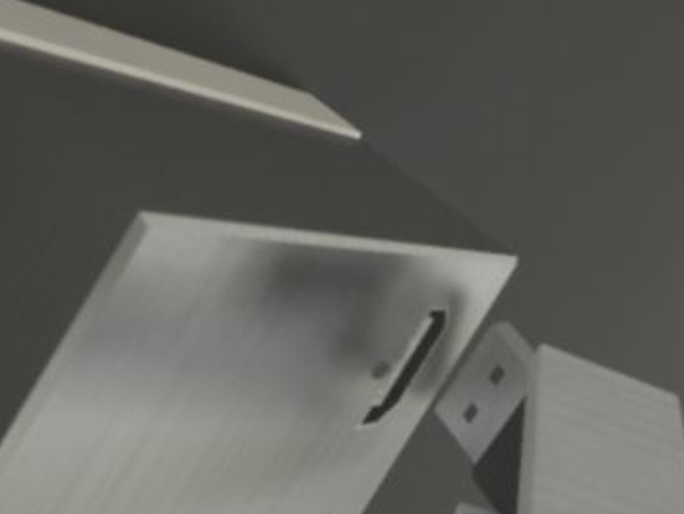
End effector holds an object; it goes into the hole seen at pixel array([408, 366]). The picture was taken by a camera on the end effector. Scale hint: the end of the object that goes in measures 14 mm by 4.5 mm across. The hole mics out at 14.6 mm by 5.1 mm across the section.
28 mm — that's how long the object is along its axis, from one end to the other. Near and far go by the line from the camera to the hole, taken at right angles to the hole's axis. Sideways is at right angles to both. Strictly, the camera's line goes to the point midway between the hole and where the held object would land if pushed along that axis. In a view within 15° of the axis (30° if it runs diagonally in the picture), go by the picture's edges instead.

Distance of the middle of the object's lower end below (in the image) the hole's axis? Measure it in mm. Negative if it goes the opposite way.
-4.9

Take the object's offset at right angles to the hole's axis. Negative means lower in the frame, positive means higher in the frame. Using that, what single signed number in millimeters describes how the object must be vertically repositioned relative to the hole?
-4.9 mm

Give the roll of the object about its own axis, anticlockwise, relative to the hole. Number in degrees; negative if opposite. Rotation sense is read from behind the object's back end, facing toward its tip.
14

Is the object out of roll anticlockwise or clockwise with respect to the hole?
Anticlockwise

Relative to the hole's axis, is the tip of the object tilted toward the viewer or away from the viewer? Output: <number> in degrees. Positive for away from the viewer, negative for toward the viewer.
0

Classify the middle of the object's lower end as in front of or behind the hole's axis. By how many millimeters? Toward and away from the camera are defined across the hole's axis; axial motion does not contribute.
8.7 mm behind

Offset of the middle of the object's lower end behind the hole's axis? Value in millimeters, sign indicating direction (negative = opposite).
8.7

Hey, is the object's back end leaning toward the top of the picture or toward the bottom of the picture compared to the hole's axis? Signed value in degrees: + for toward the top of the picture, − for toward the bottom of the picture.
-10

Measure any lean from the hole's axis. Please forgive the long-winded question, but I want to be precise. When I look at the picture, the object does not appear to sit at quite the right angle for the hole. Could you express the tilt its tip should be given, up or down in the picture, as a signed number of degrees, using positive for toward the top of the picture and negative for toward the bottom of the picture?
-10°
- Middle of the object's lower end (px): (474, 363)
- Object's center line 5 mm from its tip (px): (500, 395)
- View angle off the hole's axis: 65°
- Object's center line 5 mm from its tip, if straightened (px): (505, 389)
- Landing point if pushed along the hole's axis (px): (461, 351)
